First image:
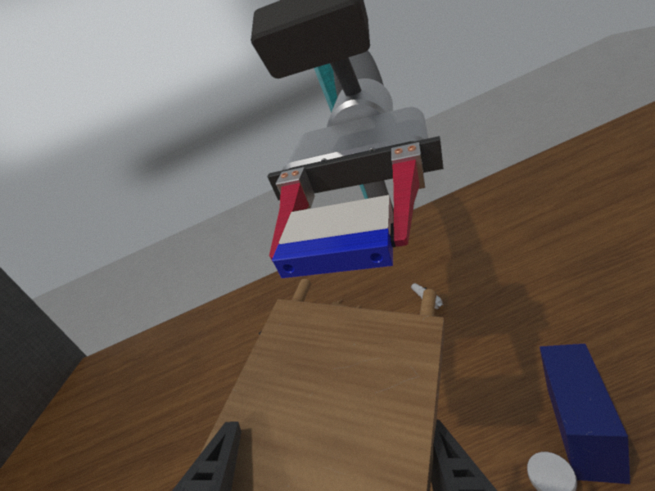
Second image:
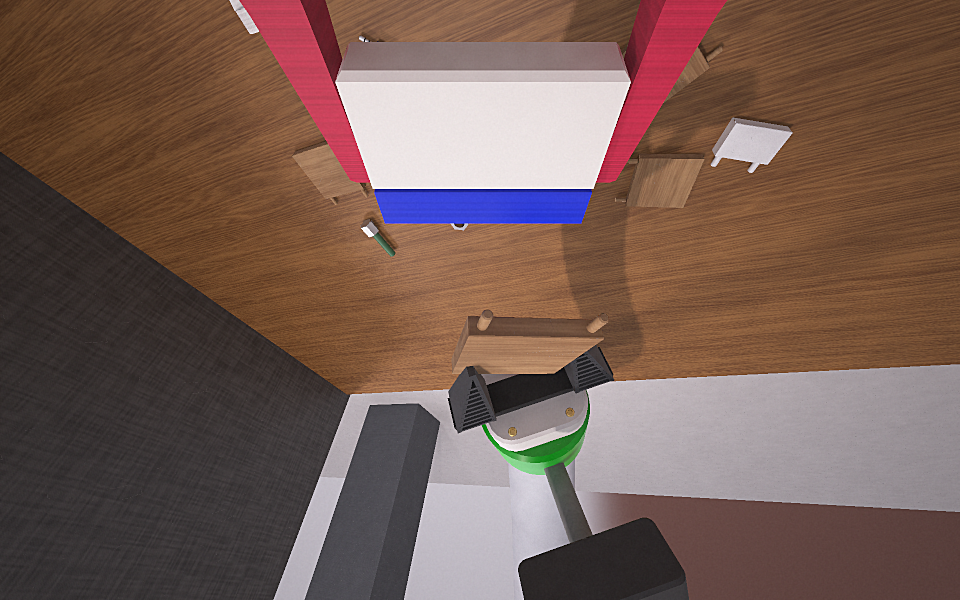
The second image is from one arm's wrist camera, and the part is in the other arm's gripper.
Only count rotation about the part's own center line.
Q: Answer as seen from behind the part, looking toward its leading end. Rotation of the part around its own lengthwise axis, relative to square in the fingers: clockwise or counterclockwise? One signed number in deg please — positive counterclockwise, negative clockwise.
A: 15.0
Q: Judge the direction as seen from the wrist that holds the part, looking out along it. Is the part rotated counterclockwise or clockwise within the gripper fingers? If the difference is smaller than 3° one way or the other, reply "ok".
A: counterclockwise
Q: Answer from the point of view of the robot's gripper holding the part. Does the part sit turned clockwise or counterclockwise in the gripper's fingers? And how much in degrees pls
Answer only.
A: counterclockwise, 15.0°
